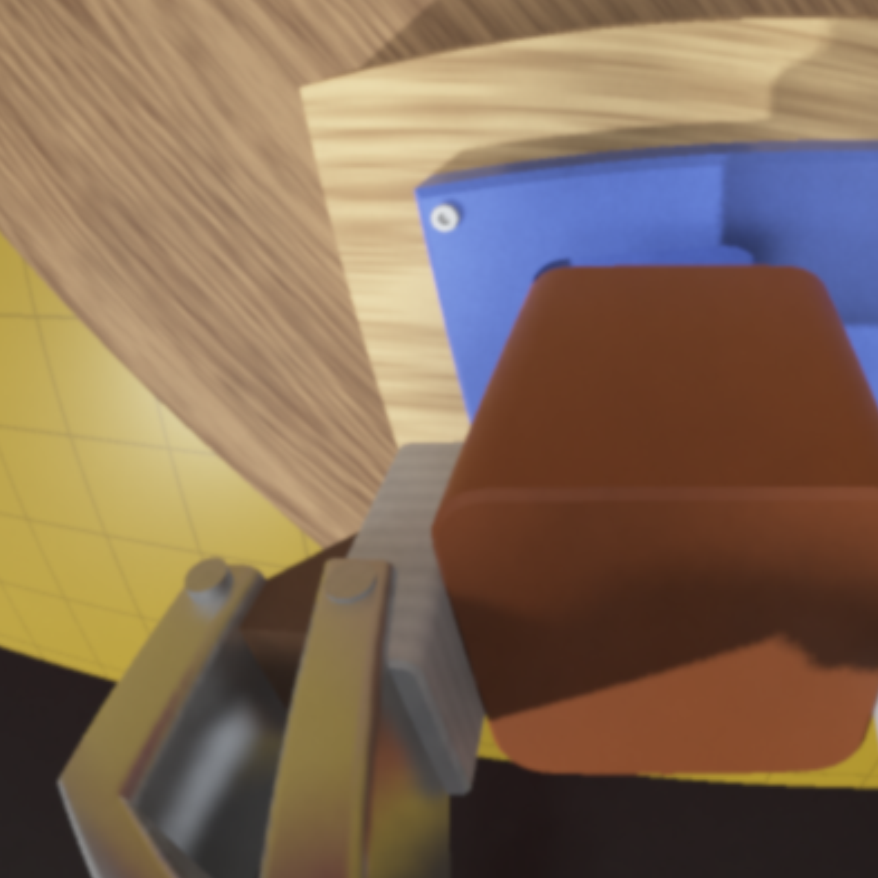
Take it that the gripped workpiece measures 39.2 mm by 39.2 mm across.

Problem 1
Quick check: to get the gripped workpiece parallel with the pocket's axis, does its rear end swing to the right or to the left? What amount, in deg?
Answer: 0.0 deg

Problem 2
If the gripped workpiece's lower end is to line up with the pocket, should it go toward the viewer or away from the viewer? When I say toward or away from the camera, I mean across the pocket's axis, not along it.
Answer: Away

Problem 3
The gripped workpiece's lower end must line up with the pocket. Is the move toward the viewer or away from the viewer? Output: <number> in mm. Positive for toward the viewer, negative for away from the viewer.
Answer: -11

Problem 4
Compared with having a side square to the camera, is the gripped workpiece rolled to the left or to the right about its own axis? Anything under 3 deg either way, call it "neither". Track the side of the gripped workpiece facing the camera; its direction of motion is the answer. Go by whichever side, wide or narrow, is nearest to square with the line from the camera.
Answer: neither

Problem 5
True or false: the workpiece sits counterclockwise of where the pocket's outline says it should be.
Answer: False.

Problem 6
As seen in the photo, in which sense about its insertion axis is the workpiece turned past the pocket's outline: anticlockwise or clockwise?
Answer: clockwise

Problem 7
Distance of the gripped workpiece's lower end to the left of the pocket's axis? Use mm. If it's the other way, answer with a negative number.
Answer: -4

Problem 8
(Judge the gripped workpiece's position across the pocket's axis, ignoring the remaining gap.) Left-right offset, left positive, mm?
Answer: -4 mm
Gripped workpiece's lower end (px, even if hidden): [678, 396]
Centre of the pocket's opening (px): [653, 356]
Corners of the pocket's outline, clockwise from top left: [525, 262], [762, 244], [765, 442], [561, 454]
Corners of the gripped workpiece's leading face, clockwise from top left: [527, 271], [827, 270], [801, 503], [555, 504]
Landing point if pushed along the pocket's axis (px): [677, 300]
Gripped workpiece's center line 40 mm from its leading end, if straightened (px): [679, 612]
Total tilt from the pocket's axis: 0.0 deg
